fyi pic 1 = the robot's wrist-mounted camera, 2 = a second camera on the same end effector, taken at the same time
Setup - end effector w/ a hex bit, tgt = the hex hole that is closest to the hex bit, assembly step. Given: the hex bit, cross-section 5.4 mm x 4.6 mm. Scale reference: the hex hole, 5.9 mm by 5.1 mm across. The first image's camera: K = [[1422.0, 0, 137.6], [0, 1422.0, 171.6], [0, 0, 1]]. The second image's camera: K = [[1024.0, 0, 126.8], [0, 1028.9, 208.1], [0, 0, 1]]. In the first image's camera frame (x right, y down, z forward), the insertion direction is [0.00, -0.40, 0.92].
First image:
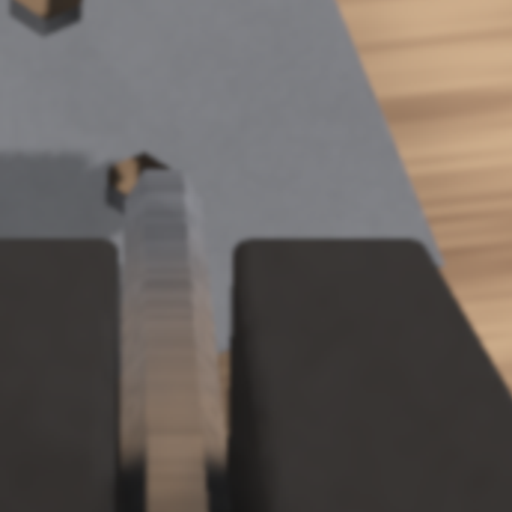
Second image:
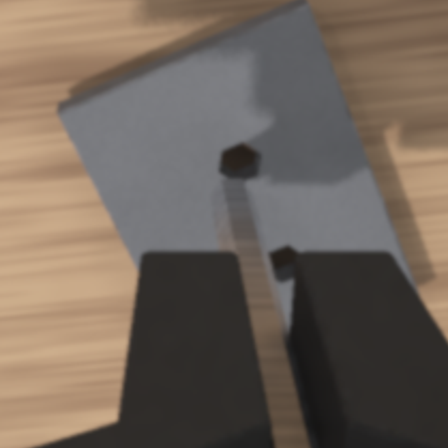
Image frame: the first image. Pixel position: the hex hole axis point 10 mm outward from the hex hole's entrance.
(141, 249)

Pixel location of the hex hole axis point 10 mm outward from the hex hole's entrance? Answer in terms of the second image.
(248, 197)

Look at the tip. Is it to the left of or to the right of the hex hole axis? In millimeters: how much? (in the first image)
1.6 mm right

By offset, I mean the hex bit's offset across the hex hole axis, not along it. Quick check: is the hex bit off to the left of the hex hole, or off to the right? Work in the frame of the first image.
It's off to the right.

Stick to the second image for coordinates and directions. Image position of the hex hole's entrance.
(240, 163)

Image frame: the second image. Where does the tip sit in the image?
(231, 194)

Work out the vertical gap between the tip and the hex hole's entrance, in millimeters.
5.6

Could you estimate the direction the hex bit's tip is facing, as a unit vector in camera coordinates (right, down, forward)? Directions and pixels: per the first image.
[0.00, -0.40, 0.92]

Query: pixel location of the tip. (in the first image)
(163, 198)

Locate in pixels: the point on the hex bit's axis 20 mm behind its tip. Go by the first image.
(168, 344)

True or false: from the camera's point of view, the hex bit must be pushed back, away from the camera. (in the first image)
True

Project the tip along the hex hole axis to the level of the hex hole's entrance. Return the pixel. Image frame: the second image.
(227, 176)

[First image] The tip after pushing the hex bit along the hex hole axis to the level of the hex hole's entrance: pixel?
(162, 166)

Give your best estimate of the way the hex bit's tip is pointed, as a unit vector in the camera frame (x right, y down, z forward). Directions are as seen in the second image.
[0.00, -0.44, 0.90]

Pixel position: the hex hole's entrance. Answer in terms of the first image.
(141, 188)

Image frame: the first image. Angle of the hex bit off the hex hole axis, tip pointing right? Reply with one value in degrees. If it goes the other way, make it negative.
0

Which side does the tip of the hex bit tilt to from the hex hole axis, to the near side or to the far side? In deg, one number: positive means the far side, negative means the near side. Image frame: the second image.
0
